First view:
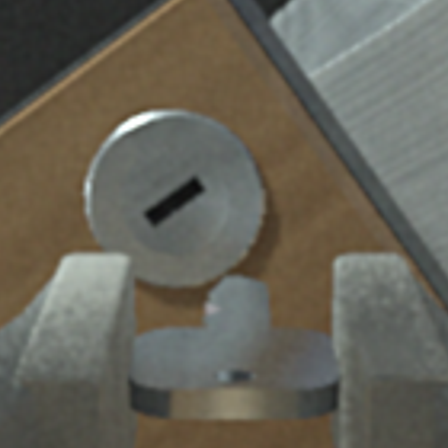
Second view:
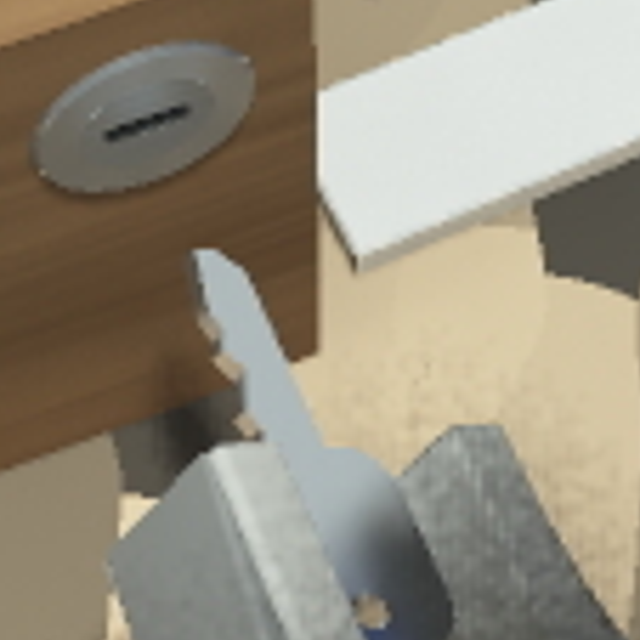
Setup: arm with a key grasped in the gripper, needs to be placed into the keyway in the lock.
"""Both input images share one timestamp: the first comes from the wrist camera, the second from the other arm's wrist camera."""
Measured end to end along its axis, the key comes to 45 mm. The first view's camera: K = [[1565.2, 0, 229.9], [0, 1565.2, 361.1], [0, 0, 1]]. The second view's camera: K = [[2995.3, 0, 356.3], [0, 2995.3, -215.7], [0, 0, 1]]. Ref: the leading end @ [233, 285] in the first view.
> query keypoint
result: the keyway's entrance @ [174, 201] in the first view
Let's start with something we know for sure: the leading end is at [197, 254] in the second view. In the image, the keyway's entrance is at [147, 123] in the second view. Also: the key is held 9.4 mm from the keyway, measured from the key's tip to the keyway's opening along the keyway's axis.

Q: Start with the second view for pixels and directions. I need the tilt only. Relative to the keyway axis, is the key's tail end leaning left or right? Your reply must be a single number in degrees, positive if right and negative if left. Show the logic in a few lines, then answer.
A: Leading end at [197, 254]
30 mm back along its center line: [314, 515]
If it were straight, that would be at [308, 514]
The difference has a component of 5.2 px right
At about 10.57 px/mm, that's 5.2 / 10.57 = 0.5 mm
Its tail end leans asin(0.5 / 30) = 1° that way, so its leading end points left
Final answer: 1

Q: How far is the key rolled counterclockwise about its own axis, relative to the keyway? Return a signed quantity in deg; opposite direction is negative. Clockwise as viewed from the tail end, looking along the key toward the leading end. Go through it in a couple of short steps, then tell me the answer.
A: Across its leading end, its midline runs from [192, 260] to [203, 248]
Matched to the keyway, that would run from [198, 259] to [197, 249]
So it's rolled about 36° clockwise
Final answer: -36

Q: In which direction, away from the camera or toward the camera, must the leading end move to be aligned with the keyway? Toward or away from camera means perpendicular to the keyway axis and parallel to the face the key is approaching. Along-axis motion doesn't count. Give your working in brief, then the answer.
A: Leading end at [197, 254], keyway at [147, 123]
Gap along the axis ≈ 9.4 mm
Pushed straight in, it lands at [165, 178]
Its miss has a component of 58.3 px away from the camera
Scale that way ≈ 4.9 px/mm
Offset = 58.3 / 4.9 = 11.9 mm
Final answer: Toward

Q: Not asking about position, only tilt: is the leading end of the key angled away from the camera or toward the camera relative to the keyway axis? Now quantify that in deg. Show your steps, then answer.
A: Leading end at [197, 254]
30 mm back along its center line: [314, 515]
If it were straight, that would be at [308, 514]
The difference has a component of 4.0 px away from the camera
At about 4.05 px/mm, that's 4.0 / 4.05 = 1.0 mm
Its tail end leans asin(1.0 / 30) = 2° that way, so its leading end points toward the camera
Final answer: 2° toward
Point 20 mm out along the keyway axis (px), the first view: [163, 234]
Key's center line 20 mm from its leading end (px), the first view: [234, 331]
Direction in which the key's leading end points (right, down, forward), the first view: [0.00, -0.30, 0.95]
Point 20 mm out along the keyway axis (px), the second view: [218, 290]
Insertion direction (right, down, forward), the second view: [-0.38, -0.73, 0.56]
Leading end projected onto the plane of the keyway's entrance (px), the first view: [235, 268]

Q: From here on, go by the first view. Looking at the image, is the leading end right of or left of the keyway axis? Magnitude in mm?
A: 8.0 mm right

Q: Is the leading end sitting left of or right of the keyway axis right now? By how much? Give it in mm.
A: 8.0 mm right

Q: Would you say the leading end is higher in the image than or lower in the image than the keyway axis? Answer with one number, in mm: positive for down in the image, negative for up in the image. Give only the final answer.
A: 8.8

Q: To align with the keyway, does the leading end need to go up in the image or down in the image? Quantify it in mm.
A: 8.8 mm up
